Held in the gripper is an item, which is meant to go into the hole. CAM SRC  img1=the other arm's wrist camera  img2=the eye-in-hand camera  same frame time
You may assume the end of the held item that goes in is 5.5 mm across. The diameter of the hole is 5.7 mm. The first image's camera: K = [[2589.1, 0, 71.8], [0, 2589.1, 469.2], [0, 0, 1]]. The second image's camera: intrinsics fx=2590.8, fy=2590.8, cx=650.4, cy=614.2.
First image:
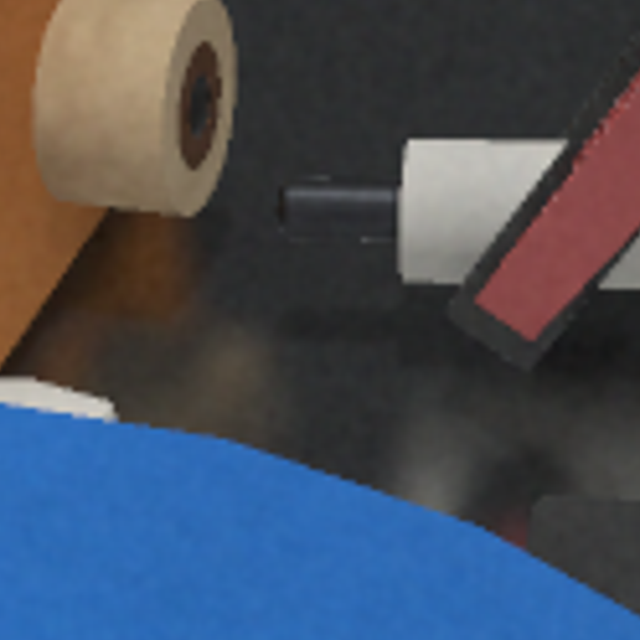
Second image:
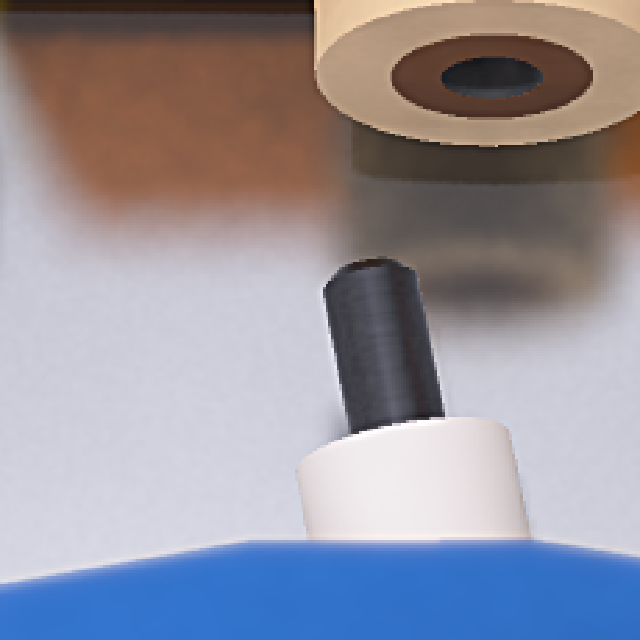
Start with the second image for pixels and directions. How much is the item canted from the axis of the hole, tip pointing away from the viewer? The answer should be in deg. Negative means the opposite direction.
0
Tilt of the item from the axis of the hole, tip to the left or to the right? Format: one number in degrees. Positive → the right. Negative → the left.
-10
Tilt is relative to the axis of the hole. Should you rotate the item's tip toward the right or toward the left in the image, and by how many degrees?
Toward the right, 10°
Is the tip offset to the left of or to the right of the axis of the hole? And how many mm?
Left, 7.2 mm
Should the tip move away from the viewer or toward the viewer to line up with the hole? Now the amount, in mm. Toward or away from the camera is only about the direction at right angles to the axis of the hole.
Toward, 4.9 mm
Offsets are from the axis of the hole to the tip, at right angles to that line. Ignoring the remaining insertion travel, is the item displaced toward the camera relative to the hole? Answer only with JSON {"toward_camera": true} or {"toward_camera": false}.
{"toward_camera": false}
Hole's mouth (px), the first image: (199, 106)
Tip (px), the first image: (280, 207)
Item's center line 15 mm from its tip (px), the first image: (453, 211)
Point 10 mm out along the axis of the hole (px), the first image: (306, 117)
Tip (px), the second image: (367, 270)
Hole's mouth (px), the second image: (492, 77)
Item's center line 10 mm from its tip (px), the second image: (400, 436)
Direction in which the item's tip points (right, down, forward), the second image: [-0.20, -0.96, 0.19]
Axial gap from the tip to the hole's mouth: 9.6 mm
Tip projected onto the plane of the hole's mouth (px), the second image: (365, 112)
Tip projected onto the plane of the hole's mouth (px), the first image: (176, 195)
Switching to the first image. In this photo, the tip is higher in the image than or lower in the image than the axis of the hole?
Lower
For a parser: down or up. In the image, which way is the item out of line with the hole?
down
